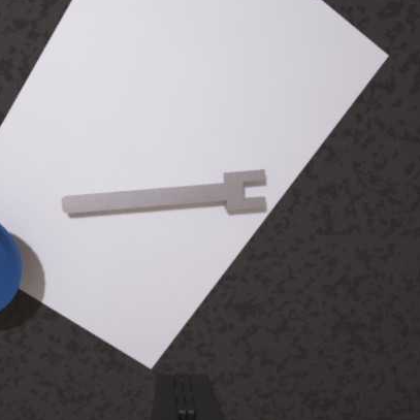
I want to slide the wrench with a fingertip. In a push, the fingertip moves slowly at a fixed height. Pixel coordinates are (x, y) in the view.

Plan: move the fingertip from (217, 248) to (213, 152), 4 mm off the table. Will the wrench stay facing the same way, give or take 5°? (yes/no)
no
